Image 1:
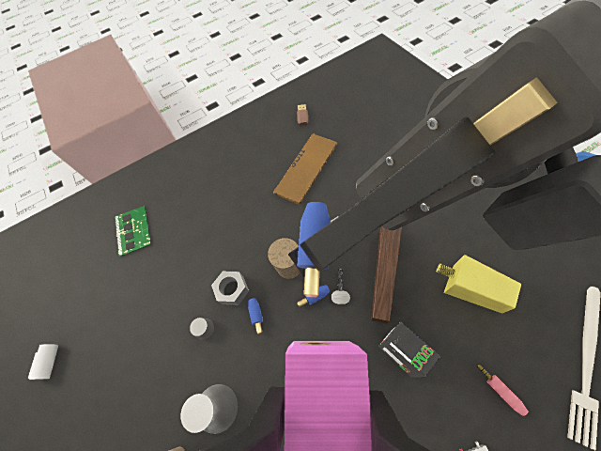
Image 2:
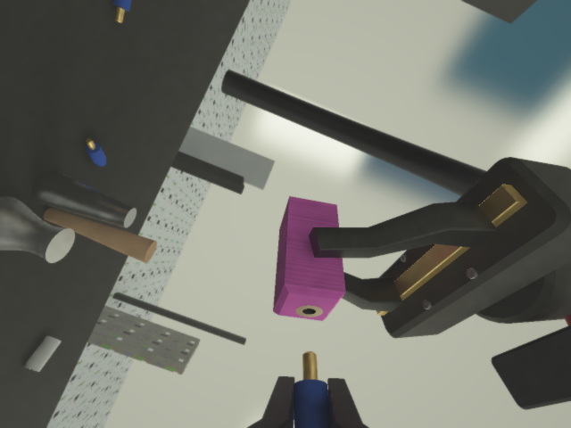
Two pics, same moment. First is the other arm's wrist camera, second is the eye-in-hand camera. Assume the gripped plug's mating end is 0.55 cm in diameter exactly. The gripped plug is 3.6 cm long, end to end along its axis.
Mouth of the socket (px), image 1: (315, 343)
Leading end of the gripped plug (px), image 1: (311, 296)
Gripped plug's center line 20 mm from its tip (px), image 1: (314, 244)
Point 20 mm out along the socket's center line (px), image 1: (314, 286)
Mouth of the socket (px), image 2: (309, 311)
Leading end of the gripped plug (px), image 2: (309, 353)
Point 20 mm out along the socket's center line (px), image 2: (309, 362)
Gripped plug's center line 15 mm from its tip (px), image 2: (311, 397)
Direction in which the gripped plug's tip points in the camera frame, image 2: [0.02, -0.69, 0.72]
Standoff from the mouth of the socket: 16.2 mm
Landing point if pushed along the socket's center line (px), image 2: (309, 312)
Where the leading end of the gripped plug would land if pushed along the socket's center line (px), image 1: (311, 343)
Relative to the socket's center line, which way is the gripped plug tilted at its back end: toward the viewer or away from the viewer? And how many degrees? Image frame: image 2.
4 degrees toward
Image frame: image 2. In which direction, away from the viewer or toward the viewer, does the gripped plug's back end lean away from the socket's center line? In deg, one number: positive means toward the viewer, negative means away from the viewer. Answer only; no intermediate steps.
4
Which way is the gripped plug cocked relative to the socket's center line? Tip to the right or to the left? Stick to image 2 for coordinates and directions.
Left
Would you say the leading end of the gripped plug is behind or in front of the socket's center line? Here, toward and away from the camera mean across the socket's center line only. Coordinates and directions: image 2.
Behind
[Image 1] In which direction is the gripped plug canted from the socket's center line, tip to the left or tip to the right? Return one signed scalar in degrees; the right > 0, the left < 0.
-4
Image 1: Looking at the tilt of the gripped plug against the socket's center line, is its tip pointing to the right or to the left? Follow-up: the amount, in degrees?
4 degrees left
